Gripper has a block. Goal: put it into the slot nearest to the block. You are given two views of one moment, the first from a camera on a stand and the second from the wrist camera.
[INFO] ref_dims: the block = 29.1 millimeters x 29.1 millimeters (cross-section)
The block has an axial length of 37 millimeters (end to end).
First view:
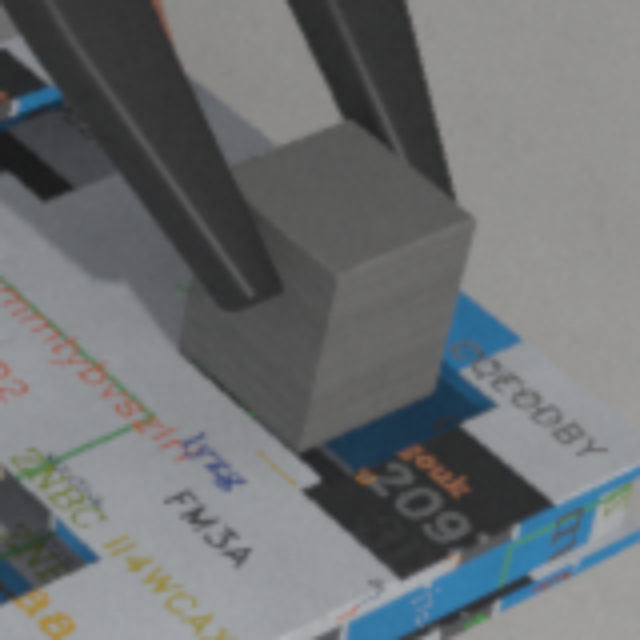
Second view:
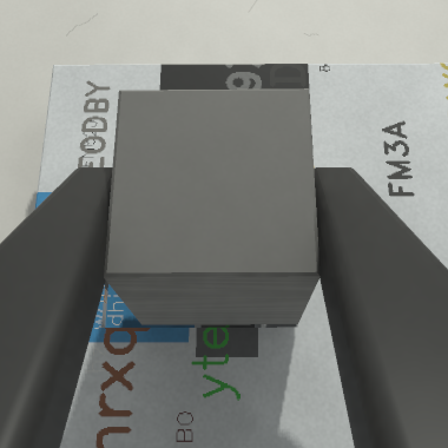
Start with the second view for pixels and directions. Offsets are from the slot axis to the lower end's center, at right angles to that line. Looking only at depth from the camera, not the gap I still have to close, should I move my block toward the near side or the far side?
Toward the far side.
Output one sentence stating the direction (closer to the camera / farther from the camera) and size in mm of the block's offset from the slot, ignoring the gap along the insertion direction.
The block is 4.0 mm closer to the camera.
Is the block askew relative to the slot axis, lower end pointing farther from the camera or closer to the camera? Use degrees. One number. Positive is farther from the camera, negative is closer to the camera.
-1.1
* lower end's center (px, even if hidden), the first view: (304, 371)
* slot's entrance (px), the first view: (336, 378)
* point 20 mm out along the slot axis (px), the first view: (356, 283)
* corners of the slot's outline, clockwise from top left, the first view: (175, 351), (343, 278), (500, 406), (329, 486)
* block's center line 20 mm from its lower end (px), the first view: (325, 277)
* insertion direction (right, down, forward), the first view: [-0.03, 0.83, 0.56]
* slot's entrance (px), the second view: (201, 233)
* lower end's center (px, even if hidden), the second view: (220, 249)
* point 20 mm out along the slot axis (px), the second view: (195, 198)
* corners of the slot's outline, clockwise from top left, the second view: (115, 149), (290, 148), (297, 327), (101, 327)
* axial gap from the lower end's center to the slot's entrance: 0.6 mm
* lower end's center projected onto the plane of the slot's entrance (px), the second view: (220, 250)
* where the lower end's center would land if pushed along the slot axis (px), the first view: (304, 373)
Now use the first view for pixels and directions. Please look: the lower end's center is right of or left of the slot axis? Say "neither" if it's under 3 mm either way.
left
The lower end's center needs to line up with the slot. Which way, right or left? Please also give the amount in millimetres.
5.2 mm right
